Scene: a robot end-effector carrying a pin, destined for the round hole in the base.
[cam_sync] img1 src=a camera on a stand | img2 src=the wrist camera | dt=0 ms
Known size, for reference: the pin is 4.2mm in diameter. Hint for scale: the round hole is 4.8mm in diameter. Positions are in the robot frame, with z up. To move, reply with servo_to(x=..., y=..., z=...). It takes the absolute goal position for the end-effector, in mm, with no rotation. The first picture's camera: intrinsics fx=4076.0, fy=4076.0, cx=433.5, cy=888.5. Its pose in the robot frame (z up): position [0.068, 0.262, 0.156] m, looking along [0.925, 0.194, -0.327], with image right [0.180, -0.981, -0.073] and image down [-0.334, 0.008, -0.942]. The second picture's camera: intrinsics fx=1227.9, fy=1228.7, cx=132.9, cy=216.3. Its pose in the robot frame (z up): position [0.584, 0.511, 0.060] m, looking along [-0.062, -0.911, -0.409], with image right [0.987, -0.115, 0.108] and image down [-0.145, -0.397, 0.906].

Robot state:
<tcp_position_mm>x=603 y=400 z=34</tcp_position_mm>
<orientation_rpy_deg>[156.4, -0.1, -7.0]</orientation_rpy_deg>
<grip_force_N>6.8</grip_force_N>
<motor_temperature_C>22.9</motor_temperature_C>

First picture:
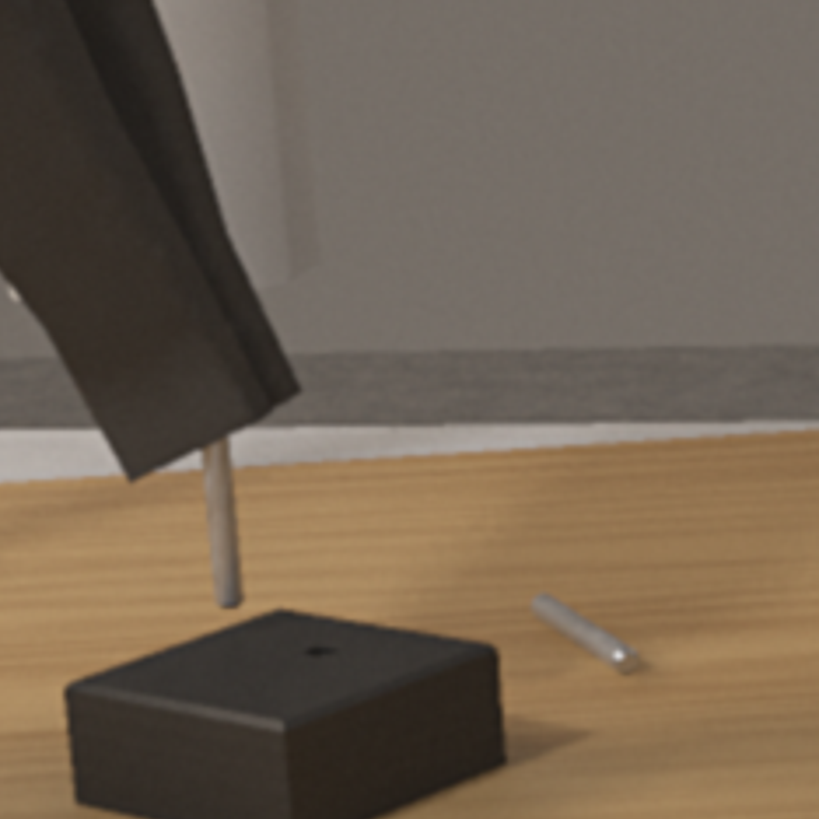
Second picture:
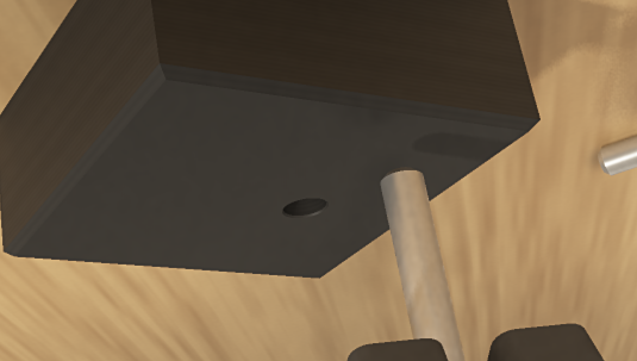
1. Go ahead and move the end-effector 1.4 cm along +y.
servo_to(x=603, y=414, z=34)

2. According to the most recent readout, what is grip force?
6.8 N
